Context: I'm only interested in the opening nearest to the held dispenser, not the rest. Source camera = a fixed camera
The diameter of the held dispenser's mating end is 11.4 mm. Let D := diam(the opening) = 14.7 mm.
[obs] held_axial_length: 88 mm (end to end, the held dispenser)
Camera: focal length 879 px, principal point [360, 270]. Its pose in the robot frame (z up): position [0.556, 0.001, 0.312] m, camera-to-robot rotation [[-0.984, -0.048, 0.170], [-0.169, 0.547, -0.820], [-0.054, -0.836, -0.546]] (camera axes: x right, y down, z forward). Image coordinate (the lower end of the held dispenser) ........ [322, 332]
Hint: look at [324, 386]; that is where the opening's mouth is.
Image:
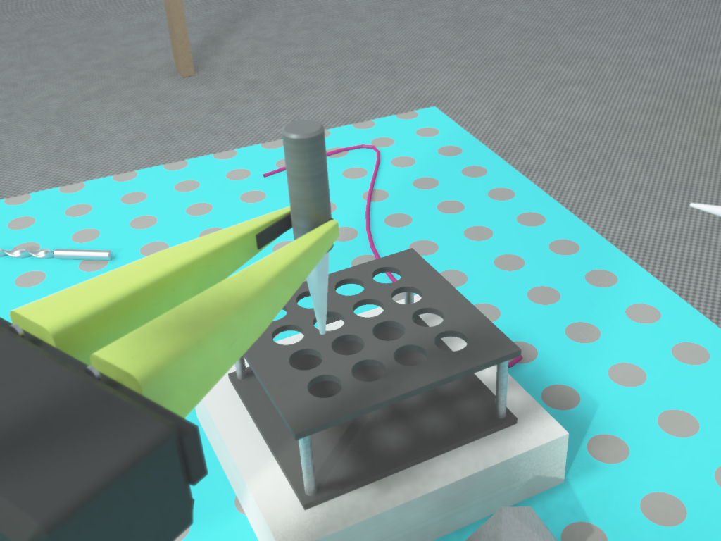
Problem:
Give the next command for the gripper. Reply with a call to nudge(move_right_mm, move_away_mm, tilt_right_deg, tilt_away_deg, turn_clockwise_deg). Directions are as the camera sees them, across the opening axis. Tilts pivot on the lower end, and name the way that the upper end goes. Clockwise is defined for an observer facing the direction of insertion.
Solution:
nudge(-1.2, 0.5, 0, 0, 0)

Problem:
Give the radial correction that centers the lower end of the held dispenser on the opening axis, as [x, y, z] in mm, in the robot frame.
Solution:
[1.3, -0.2, 0.0]

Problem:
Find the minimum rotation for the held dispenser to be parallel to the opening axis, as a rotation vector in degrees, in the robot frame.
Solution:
[0, 0, 0]

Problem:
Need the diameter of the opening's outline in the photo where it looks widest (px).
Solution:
35 px

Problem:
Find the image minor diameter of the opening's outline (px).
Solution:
23 px

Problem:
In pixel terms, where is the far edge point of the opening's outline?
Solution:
[323, 374]

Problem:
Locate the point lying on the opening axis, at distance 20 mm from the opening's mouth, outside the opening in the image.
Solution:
[321, 348]

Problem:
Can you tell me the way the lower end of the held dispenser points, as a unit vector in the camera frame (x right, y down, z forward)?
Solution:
[0.05, 0.84, 0.55]

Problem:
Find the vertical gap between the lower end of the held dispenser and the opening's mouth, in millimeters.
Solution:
27.9 mm

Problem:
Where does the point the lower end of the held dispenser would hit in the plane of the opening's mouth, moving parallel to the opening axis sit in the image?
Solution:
[327, 386]

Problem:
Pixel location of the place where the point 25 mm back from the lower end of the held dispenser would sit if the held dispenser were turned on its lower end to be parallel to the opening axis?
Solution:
[317, 280]
